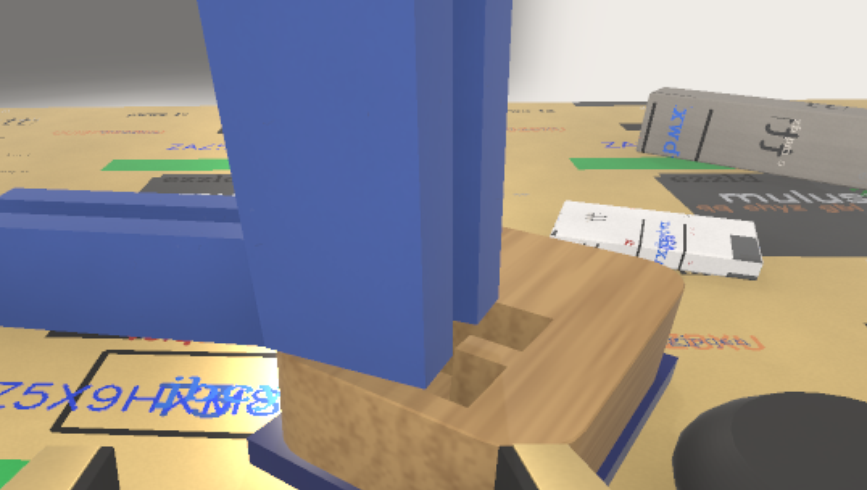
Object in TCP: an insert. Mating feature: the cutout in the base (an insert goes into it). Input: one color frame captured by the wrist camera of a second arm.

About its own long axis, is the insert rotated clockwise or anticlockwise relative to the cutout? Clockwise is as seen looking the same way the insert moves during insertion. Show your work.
Across its lower end, its midline runs from (313, 307) to (465, 339)
Matched to the cutout, that would run from (317, 304) to (461, 343)
So it's rolled about 5° anticlockwise
Answer: anticlockwise

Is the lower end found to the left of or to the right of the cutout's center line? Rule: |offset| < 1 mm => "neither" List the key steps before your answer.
Lower end at (384, 322), cutout at (428, 329)
Gap along the axis ≈ 4.1 mm
Pushed straight in, it lands at (383, 344)
Its miss has a component of 43.7 px to the left
Scale that way ≈ 6.04 px/mm
Offset = 43.7 / 6.04 = 7.2 mm
Answer: left

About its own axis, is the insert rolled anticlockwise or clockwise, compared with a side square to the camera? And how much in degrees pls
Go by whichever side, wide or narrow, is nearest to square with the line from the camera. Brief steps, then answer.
Across its lower end, its midline runs from (313, 307) to (465, 339)
Square to the camera, that would run from (299, 329) to (471, 315)
So it's rolled about 30° clockwise
Answer: clockwise, 30 deg

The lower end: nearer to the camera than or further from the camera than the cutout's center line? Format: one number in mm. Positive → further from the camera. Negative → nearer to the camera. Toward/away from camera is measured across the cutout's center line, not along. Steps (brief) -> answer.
Lower end at (384, 322), cutout at (428, 329)
Gap along the axis ≈ 4.1 mm
Pushed straight in, it lands at (383, 344)
Its miss has a component of 16.7 px nearer to the camera
Scale that way ≈ 3.07 px/mm
Offset = 16.7 / 3.07 = 5.4 mm
Answer: -5.4

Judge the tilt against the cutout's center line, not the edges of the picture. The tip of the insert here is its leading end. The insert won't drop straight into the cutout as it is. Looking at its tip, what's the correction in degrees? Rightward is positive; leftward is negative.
-5°

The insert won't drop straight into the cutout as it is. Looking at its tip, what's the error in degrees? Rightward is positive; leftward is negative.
+5°

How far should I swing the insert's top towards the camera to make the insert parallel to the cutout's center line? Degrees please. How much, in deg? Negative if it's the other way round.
-1

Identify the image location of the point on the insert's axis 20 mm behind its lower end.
(375, 201)

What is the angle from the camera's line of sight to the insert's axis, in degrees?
60 deg

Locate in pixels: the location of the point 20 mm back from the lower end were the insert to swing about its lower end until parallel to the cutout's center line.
(388, 200)

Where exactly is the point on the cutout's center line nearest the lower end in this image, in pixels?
(429, 308)
